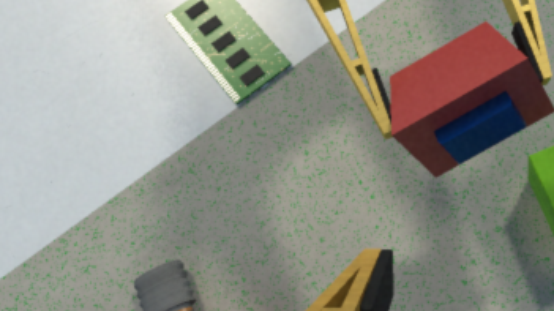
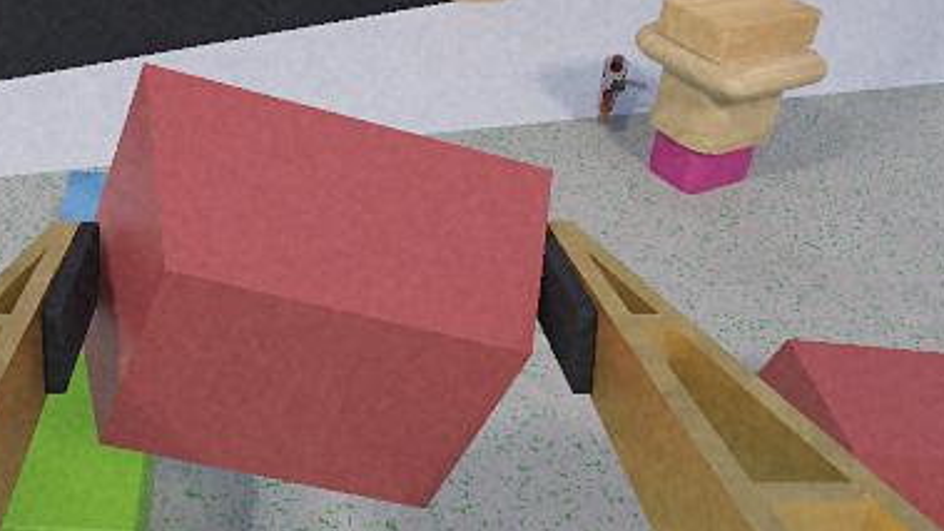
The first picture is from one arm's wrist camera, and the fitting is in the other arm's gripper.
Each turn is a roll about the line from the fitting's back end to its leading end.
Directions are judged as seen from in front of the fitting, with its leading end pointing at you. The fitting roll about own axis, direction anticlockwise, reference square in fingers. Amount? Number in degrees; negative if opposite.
18
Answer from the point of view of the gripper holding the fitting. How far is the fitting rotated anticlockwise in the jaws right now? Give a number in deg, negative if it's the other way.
-18
